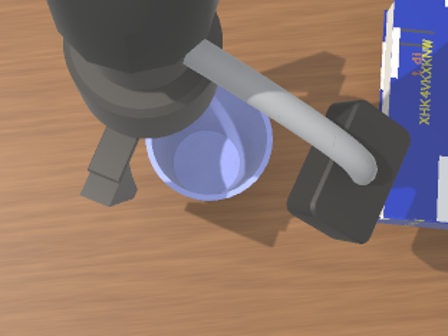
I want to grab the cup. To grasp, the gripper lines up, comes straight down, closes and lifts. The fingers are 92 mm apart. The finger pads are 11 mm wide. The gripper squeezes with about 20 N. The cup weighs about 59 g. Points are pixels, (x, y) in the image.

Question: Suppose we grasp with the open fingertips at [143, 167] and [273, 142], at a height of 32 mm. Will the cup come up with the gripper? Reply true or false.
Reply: true
